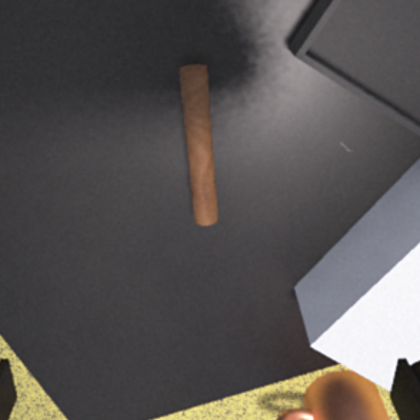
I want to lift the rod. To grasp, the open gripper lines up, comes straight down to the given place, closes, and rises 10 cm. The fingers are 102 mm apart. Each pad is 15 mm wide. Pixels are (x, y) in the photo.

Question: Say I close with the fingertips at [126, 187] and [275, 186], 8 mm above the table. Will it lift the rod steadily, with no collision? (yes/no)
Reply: yes
